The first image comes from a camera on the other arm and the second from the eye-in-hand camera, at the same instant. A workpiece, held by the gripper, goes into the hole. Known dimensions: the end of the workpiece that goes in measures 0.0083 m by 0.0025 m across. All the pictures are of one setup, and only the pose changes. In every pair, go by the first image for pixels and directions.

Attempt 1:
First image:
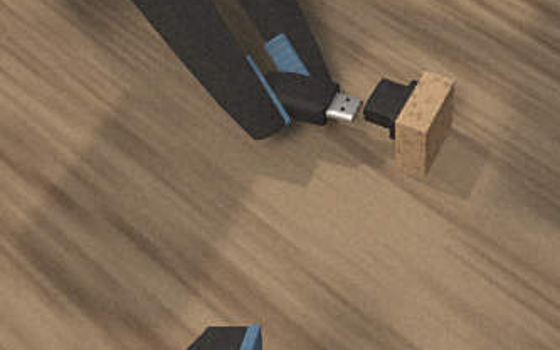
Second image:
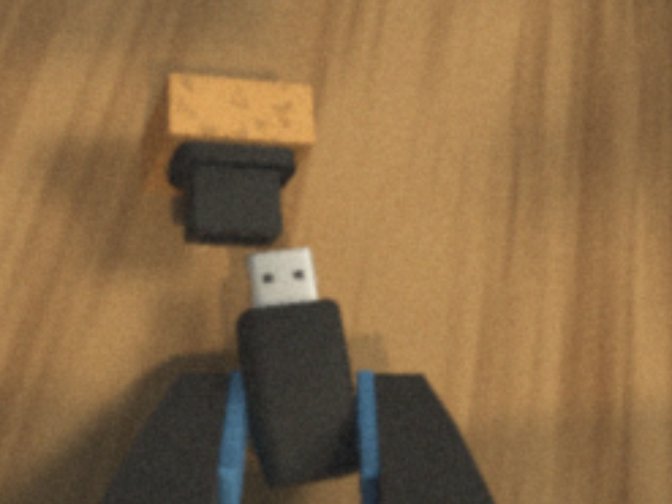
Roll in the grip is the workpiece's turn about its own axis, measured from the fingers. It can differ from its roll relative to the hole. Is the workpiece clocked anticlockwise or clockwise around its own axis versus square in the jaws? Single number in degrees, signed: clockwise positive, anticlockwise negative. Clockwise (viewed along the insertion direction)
10
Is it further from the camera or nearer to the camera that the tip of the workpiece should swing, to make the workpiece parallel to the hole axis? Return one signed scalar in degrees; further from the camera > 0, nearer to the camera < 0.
-3
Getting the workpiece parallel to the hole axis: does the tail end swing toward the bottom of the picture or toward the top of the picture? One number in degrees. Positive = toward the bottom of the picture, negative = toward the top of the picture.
-5

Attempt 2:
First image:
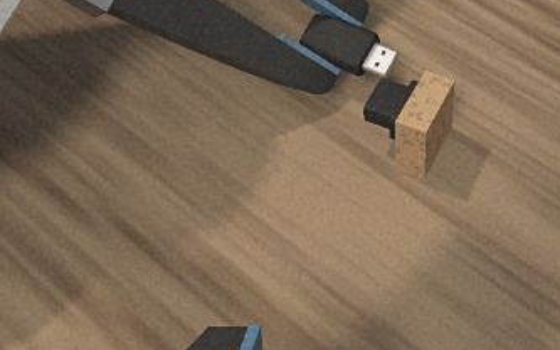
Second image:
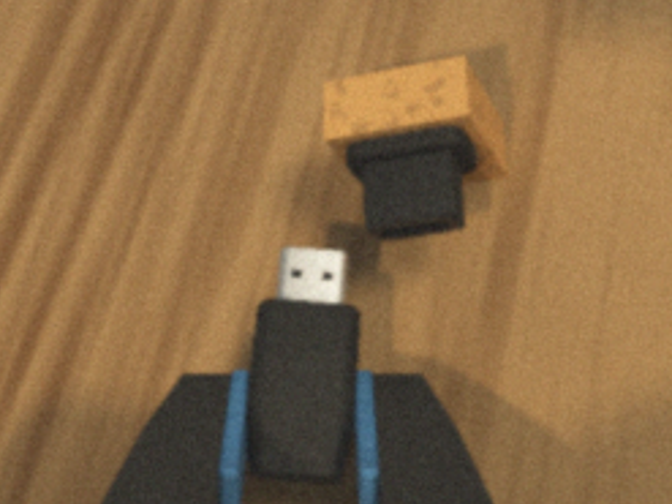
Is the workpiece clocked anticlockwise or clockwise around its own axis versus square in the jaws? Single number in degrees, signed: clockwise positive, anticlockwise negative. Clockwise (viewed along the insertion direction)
0
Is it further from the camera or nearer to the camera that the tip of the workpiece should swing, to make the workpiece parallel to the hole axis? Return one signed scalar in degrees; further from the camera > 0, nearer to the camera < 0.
3
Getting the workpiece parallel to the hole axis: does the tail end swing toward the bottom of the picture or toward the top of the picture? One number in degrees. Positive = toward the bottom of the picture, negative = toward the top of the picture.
4
